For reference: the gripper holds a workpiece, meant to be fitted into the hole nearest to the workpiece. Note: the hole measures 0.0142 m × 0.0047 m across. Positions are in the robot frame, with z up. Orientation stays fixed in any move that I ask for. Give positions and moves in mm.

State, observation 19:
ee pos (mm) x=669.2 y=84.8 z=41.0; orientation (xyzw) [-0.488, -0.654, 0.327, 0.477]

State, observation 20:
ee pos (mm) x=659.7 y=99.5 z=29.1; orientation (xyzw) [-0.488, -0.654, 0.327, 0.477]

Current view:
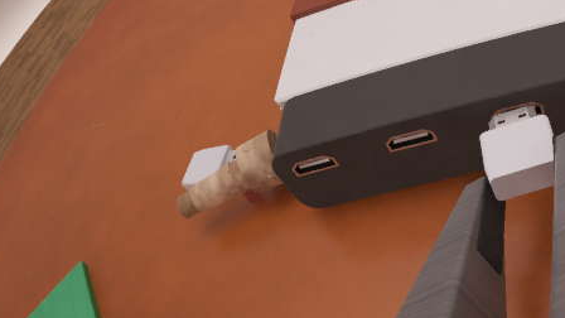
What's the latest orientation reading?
[-0.488, -0.654, 0.327, 0.477]
